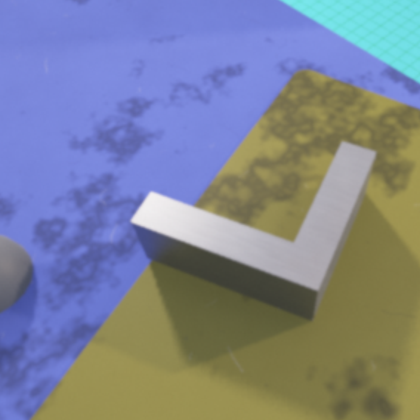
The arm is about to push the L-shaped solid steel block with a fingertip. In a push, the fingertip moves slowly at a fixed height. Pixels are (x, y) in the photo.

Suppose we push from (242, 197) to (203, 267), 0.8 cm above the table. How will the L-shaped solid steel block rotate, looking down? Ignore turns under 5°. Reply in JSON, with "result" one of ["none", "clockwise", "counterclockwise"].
{"result": "counterclockwise"}

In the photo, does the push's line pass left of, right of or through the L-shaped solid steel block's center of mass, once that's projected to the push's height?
Left of it

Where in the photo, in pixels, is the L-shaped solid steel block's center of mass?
(276, 238)

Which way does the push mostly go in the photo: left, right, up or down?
down
